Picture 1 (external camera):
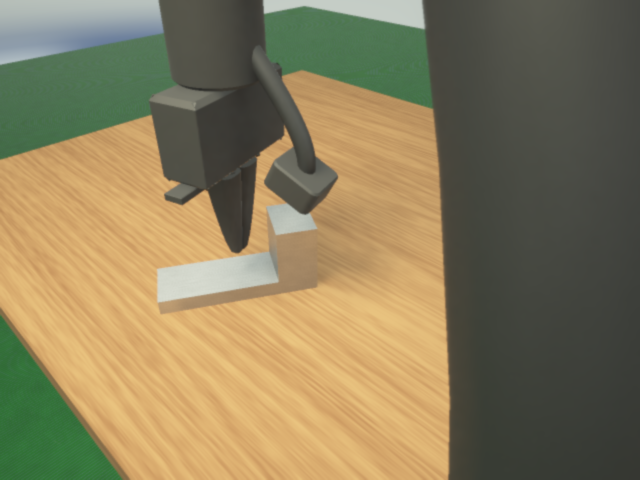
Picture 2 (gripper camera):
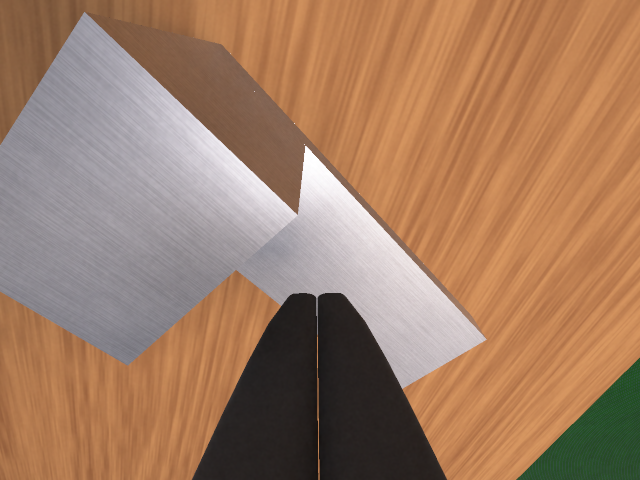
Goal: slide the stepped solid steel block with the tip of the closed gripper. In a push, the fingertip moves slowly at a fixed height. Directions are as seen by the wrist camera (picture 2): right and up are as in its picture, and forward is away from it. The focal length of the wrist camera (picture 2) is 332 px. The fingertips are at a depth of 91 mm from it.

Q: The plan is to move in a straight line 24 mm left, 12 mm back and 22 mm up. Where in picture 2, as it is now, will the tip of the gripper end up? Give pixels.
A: (213, 219)

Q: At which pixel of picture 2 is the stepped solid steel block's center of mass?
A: (269, 229)

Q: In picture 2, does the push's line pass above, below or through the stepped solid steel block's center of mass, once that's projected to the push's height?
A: Through it

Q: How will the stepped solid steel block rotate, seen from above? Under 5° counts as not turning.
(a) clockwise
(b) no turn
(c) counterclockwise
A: b
